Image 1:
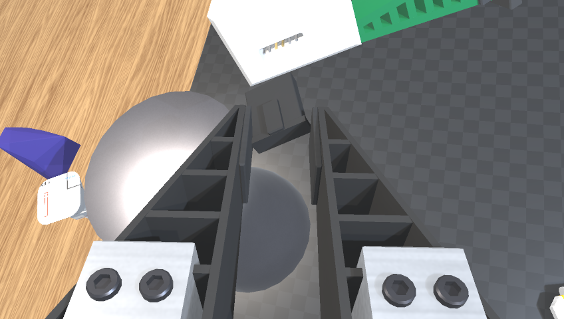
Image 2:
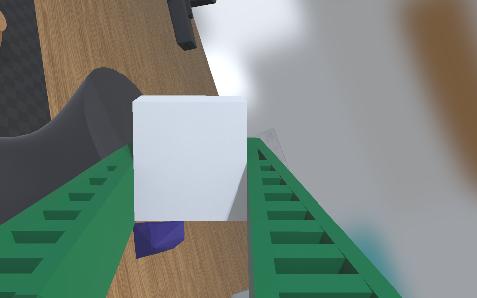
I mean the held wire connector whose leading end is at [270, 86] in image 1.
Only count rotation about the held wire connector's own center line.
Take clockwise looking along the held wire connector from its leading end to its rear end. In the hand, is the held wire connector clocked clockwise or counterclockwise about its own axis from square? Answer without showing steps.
Clockwise
